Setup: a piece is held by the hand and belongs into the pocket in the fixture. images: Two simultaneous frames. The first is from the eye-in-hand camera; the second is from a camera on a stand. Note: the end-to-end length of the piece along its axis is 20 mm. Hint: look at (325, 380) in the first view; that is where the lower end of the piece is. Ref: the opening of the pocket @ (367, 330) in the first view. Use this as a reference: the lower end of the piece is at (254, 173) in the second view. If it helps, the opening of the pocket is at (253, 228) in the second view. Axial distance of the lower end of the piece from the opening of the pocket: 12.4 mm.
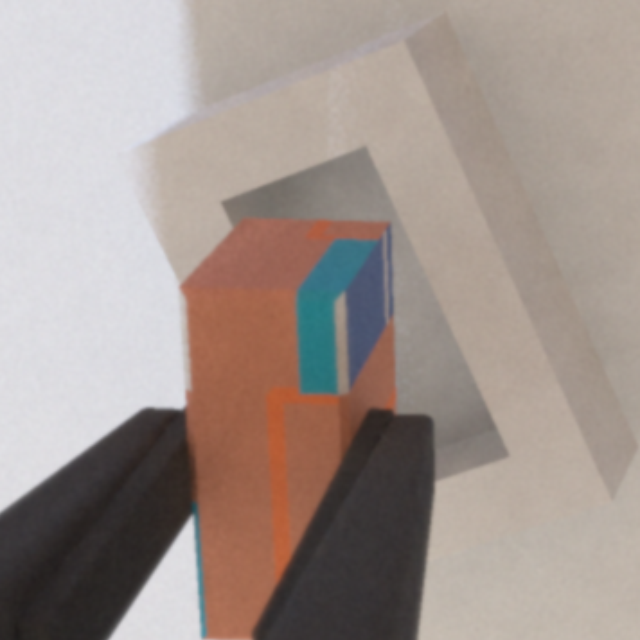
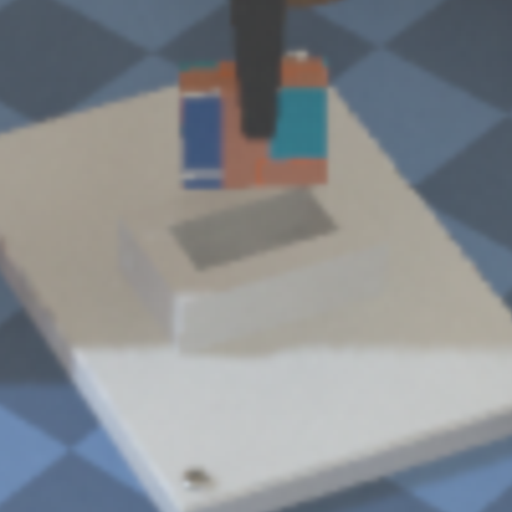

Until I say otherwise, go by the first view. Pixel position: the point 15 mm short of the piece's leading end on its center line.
(284, 447)
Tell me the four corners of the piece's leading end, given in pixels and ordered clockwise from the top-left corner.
(253, 223), (384, 227), (394, 530), (269, 526)
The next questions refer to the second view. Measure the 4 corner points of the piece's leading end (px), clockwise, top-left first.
(184, 161), (321, 156), (324, 185), (186, 190)
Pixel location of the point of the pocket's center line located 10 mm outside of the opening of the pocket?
(255, 185)
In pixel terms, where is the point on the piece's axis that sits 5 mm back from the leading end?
(253, 149)
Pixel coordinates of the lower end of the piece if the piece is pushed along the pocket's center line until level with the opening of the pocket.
(251, 226)
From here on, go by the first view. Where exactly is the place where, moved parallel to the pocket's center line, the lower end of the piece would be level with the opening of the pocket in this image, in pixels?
(373, 328)
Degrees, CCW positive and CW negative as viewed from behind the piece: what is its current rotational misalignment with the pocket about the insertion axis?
-23°
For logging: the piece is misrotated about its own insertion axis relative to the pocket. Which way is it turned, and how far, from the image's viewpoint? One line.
clockwise 23 degrees
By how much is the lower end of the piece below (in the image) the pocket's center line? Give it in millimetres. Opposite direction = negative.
-0.2
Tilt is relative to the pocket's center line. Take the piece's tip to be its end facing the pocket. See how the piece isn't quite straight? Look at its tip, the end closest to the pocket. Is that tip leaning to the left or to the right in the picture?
Left
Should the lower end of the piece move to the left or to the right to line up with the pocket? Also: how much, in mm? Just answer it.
left, 0.5 mm
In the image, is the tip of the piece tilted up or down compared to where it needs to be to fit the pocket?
down
